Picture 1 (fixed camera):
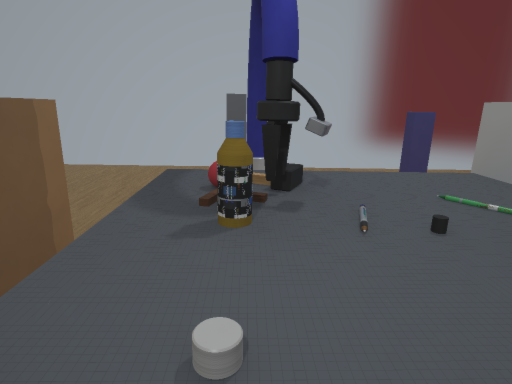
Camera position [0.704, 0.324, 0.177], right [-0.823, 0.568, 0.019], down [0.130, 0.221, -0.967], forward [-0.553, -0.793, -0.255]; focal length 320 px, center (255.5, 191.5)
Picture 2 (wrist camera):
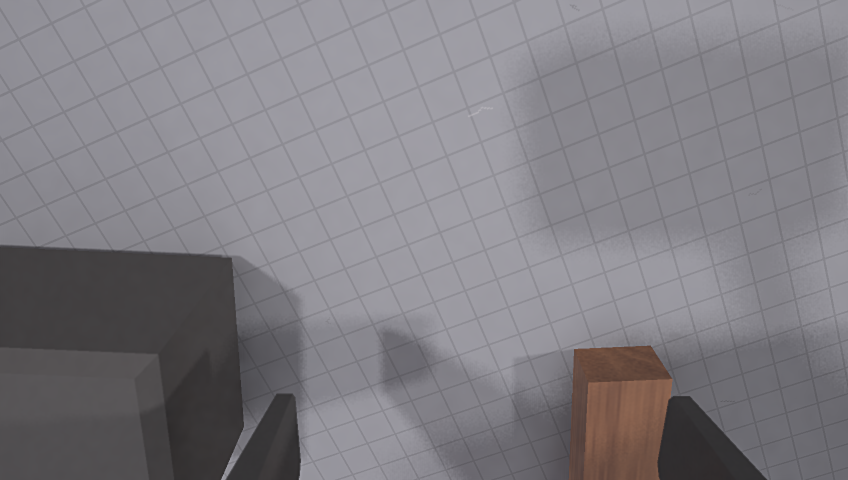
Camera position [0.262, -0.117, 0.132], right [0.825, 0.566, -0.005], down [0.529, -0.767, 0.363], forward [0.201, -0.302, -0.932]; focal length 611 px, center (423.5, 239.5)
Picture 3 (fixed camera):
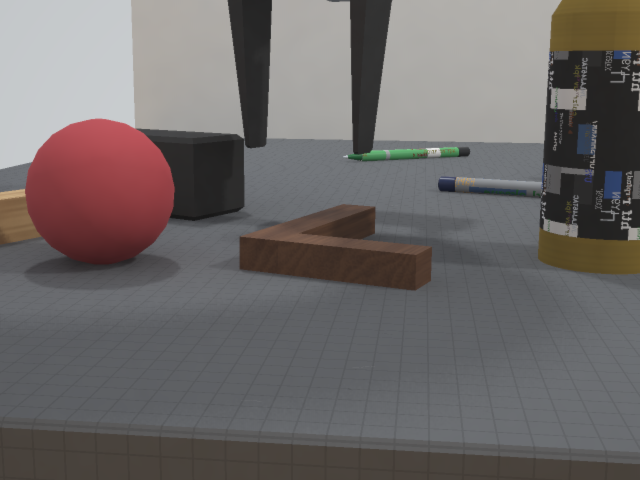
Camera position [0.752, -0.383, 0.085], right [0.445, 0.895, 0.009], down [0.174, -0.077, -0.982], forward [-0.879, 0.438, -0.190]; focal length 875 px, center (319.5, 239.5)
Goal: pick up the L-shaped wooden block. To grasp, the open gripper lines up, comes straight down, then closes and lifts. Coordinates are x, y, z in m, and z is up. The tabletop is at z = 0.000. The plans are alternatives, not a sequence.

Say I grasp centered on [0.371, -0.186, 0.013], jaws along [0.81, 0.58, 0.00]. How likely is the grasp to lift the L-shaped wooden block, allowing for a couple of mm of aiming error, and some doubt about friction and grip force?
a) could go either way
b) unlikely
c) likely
a

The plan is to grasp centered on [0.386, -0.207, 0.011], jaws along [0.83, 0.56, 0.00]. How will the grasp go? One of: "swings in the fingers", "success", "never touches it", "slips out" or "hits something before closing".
success

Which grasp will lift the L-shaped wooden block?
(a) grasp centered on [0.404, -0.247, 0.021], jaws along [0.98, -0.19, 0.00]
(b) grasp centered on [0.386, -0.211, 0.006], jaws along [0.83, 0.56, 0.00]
(b)

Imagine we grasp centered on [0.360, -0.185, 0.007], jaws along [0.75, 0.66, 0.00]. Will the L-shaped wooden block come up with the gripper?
Yes.
